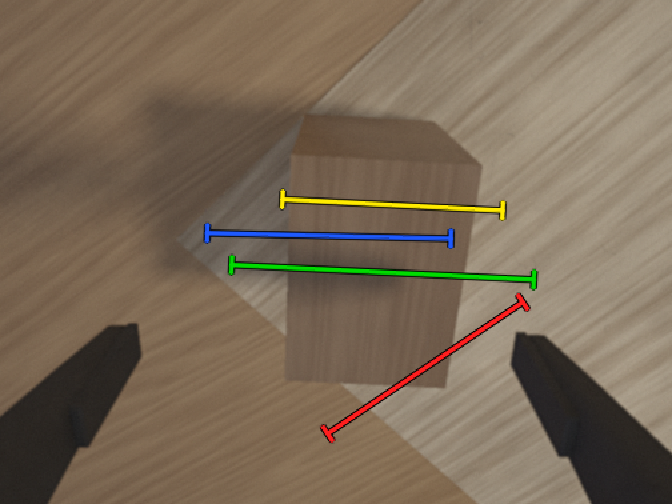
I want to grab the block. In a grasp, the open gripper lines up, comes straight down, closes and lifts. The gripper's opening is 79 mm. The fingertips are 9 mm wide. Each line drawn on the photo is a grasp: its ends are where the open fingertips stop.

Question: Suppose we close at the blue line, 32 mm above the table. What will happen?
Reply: It's held firmly, and lifts cleanly.
